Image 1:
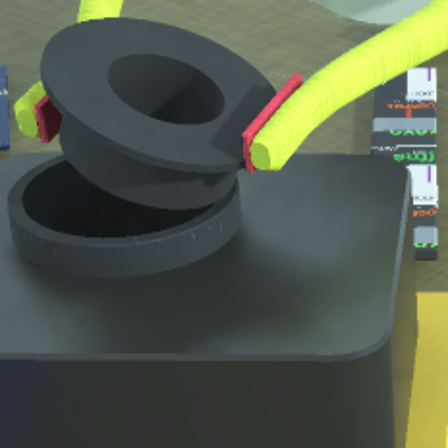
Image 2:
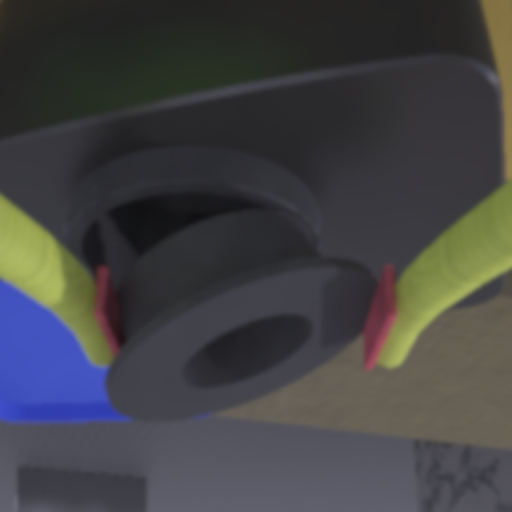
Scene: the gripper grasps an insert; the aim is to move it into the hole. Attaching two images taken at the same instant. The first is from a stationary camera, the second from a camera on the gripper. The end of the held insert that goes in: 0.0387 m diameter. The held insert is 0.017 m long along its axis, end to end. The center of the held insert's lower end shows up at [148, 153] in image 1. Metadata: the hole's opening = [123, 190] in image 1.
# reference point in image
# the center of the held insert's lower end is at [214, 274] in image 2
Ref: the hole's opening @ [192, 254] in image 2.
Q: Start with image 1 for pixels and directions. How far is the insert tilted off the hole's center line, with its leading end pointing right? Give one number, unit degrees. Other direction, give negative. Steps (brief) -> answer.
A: Leading end at [148, 153]
10 mm back along its center line: [159, 115]
If it were straight, that would be at [142, 110]
The difference has a component of 15.3 px right
At about 4.74 px/mm, that's 15.3 / 4.74 = 3.2 mm
Its back end leans asin(3.2 / 10) = 19° that way, so its leading end points left
Final answer: -19

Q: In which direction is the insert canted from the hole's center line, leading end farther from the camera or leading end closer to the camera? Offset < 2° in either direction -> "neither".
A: farther

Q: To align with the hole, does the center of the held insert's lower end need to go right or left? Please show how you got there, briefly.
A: Leading end at [148, 153], hole at [123, 190]
Gap along the axis ≈ 7.3 mm
Pushed straight in, it lands at [152, 183]
Its miss has a component of 29.7 px right
Scale that way ≈ 4.65 px/mm
Offset = 29.7 / 4.65 = 6.4 mm
Final answer: left

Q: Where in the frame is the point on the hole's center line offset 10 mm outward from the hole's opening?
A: [117, 148]

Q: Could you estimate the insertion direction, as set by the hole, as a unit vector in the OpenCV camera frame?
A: [-0.01, 0.81, 0.58]

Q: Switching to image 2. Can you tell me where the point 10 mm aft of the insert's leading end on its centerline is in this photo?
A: [233, 319]

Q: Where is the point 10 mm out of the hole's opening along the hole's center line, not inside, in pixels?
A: [191, 299]

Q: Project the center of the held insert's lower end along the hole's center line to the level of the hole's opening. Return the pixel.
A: [214, 241]
